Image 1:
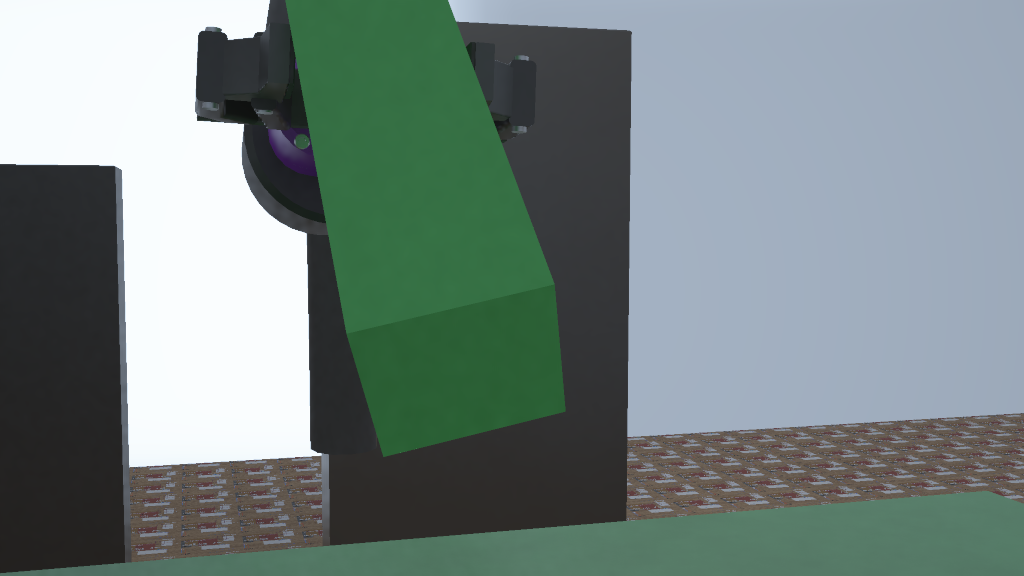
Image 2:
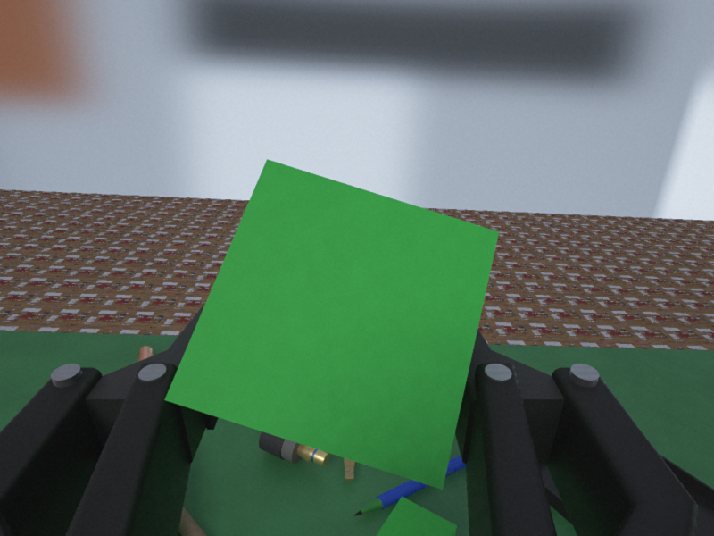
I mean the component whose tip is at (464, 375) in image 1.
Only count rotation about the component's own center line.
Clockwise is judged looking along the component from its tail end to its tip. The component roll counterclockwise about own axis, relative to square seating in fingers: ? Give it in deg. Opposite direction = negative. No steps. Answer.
-17

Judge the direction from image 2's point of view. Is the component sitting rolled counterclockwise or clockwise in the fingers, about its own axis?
clockwise

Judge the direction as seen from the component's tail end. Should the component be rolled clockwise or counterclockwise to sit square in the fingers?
counterclockwise

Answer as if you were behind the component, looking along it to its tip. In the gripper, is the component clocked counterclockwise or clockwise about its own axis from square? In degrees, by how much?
clockwise, 17°
